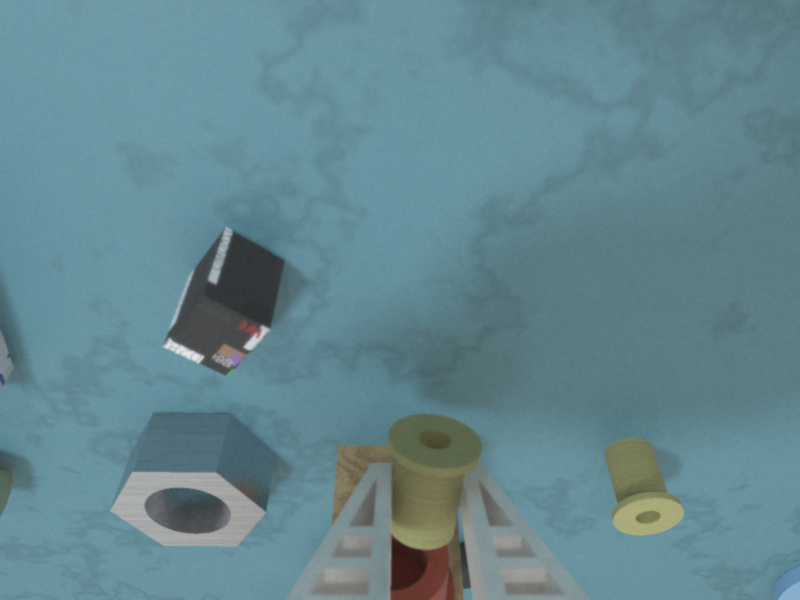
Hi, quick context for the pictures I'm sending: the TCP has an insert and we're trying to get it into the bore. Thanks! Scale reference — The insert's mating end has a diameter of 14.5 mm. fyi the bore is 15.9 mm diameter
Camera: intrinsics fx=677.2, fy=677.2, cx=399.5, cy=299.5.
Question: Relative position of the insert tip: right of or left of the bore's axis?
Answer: Right
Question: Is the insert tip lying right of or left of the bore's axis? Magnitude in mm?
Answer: Right, 6.0 mm
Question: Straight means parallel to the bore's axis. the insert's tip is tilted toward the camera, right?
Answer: yes
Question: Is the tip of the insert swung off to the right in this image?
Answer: No.
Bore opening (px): (393, 556)
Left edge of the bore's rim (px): (359, 556)
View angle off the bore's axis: 28°
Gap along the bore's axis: 13.1 mm
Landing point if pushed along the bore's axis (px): (420, 555)
